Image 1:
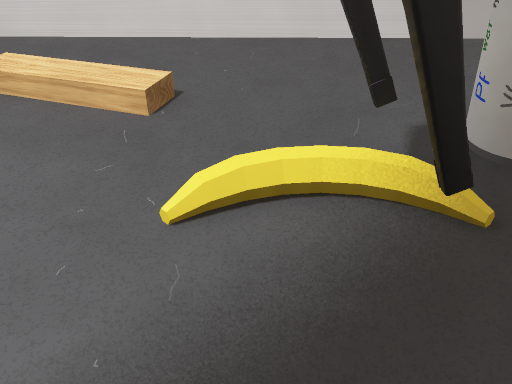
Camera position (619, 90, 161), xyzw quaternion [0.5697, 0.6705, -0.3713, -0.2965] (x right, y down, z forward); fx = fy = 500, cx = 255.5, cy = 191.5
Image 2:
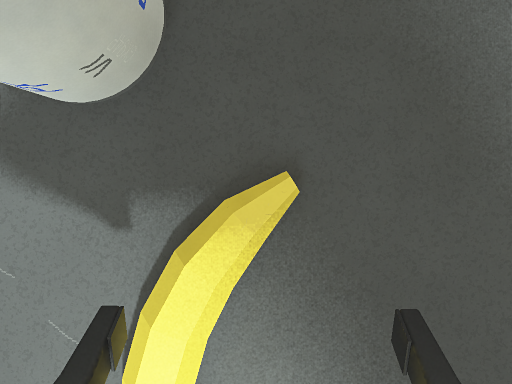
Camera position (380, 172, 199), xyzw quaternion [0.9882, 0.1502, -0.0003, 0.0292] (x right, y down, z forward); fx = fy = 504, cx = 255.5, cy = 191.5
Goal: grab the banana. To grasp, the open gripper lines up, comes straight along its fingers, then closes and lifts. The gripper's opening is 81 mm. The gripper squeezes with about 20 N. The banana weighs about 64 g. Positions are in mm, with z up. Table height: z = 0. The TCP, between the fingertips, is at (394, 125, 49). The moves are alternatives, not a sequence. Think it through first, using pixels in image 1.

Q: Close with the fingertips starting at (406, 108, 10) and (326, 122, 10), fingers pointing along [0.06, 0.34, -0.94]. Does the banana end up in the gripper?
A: Open fingertips: (371, 213) and (391, 142)
Their height above the table: 10 mm
Way in: clear.
The fingers overlap it by 17 mm from their tips.
Width at the pads: 26 mm
Once gripped, the pads press on it head-on.
Weight: about 64 g
Center of mass: (321, 178)
The pads can hold that.
Answer: Yes

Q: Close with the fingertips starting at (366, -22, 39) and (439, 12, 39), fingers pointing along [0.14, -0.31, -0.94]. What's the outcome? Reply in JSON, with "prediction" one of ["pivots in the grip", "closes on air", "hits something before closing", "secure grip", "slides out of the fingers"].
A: Open fingertips: (149, 115) and (164, 187)
Their height above the table: 39 mm
Way in: clear.
Between the pads: nothing. They close 41 mm to the side of it.
Answer: {"prediction": "closes on air"}

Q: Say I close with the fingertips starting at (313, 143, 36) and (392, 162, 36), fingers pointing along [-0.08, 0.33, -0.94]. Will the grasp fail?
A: Open fingertips: (430, 98) and (488, 162)
Their height above the table: 36 mm
Way in: clear.
Between the pads: nothing. They close 23 mm short of it.
Answer: Yes.

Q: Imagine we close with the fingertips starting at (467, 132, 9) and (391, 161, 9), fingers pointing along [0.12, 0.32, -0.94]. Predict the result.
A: Open fingertips: (433, 307) and (475, 206)
Their height above the table: 9 mm
Way in: a finger hits the banana at (463, 186).
Answer: A finger hits the banana on the way in.
